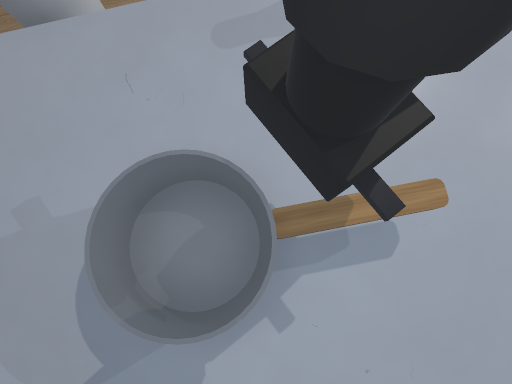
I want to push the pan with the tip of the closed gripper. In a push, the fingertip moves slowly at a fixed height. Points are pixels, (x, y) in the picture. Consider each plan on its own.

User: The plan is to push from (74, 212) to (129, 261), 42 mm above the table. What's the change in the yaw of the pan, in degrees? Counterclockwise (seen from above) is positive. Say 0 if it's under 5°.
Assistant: 21

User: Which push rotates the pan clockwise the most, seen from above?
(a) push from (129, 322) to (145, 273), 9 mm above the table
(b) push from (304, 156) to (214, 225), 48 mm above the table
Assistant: (a)
